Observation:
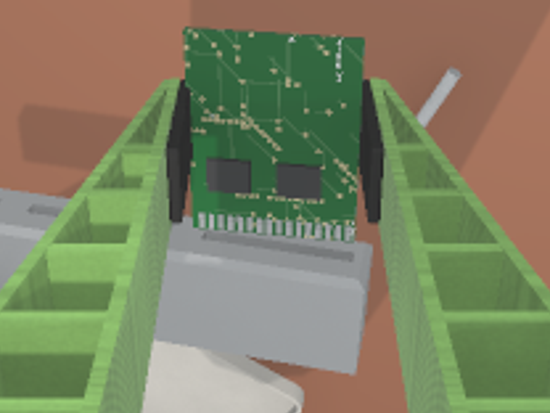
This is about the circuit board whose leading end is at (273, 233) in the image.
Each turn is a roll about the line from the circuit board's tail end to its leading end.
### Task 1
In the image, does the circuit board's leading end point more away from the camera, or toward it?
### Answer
away

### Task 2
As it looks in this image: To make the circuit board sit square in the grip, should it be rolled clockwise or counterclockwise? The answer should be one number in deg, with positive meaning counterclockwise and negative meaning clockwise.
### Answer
9
